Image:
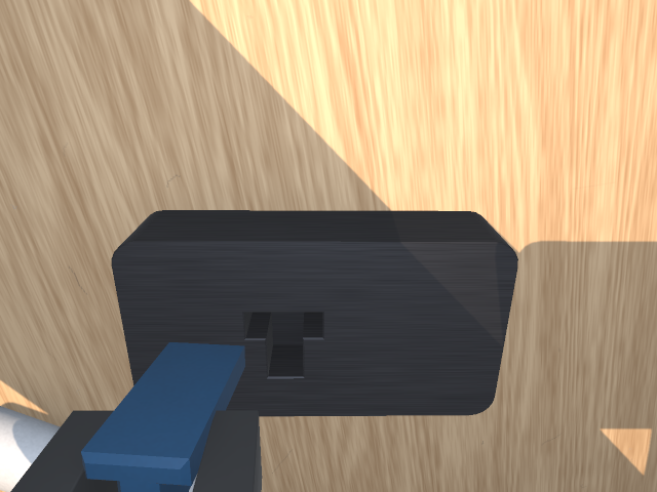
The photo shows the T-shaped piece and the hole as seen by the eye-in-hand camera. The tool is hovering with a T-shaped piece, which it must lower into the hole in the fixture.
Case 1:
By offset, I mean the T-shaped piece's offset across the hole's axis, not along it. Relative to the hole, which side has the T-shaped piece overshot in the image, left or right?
Left
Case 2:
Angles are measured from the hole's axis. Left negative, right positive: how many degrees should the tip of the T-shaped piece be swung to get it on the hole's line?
-6°
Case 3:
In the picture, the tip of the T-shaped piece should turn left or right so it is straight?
left
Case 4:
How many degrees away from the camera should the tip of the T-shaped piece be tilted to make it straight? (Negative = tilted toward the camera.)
-5°
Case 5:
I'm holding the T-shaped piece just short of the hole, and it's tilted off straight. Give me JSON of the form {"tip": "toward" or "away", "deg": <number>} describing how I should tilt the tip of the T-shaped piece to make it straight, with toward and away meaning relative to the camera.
{"tip": "toward", "deg": 5}
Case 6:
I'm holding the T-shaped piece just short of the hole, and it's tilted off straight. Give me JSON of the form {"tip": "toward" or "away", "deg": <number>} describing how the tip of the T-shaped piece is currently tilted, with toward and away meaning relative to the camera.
{"tip": "away", "deg": 5}
